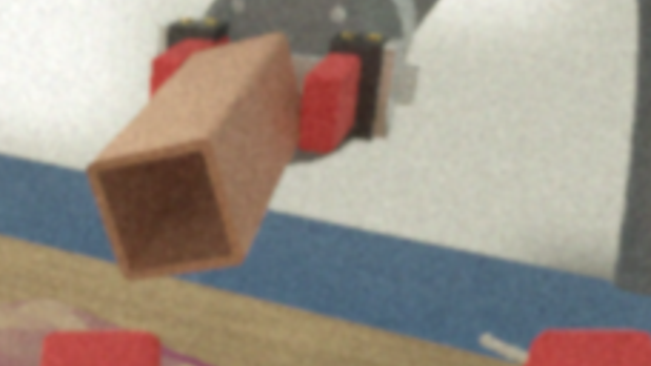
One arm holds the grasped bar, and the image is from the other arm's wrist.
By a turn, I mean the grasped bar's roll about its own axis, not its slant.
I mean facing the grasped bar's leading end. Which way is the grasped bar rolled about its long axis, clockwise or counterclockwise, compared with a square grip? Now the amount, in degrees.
counterclockwise, 18°
